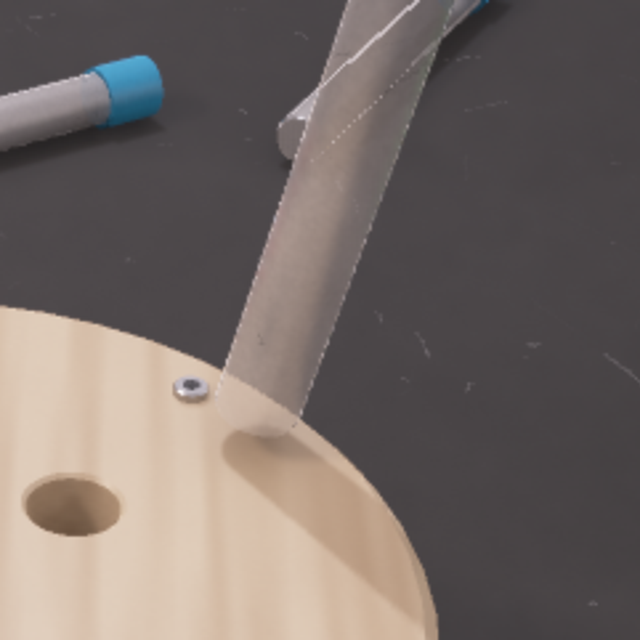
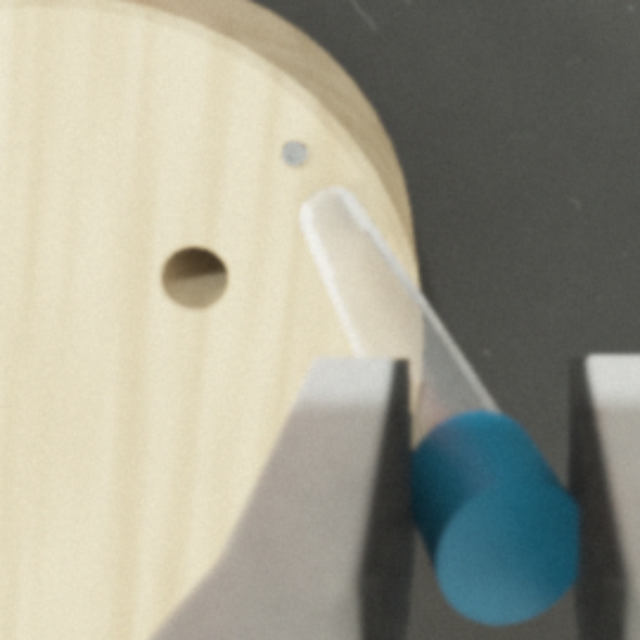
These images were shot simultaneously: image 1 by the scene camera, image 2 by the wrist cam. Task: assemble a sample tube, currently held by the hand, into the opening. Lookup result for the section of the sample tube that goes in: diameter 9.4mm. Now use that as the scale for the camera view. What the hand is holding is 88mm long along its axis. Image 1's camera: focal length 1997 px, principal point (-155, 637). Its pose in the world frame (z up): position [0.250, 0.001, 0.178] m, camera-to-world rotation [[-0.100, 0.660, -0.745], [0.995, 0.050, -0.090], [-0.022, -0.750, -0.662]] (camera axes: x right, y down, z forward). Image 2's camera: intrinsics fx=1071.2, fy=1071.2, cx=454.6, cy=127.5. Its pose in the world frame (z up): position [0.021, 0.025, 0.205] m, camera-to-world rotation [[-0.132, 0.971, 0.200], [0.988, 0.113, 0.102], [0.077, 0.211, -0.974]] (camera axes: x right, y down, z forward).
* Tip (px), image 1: (254, 414)
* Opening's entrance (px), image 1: (73, 503)
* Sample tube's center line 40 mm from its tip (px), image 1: (376, 71)
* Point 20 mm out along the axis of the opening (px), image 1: (84, 343)
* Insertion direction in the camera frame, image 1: [0.02, 0.75, 0.66]
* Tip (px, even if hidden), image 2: (330, 215)
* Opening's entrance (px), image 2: (195, 279)
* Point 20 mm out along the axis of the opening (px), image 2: (171, 331)
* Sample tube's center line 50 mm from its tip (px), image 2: (401, 346)
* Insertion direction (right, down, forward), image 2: [-0.08, -0.21, 0.97]
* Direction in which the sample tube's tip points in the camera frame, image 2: [-0.26, -0.20, 0.95]
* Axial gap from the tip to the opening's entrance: 3.1 mm
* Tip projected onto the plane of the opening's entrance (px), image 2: (331, 209)
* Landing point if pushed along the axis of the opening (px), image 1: (251, 438)
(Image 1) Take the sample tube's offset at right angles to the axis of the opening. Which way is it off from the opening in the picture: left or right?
Right
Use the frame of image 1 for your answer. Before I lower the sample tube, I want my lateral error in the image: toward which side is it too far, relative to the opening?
The right.
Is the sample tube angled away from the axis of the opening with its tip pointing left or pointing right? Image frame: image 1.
Left
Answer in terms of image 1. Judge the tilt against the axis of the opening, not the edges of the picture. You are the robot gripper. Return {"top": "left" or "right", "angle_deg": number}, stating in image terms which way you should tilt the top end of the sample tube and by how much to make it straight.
{"top": "left", "angle_deg": 10}
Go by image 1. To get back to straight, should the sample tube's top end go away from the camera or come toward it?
Toward
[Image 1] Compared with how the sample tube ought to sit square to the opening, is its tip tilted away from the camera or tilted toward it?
Toward it
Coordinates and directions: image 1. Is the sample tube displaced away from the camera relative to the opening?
Yes
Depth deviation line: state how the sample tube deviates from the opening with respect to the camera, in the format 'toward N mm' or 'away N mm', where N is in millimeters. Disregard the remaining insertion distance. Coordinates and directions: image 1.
away 14.7 mm
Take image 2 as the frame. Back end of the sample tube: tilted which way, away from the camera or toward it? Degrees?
Toward the camera, 4°
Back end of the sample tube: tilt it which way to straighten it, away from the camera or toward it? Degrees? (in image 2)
Away from the camera, 4°
